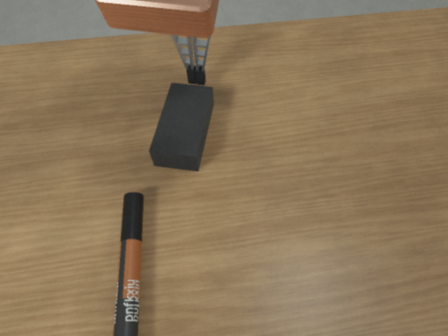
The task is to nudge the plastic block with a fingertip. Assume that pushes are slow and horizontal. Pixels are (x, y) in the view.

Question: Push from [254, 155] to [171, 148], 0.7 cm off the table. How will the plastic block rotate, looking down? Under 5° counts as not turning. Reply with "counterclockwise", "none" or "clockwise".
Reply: clockwise
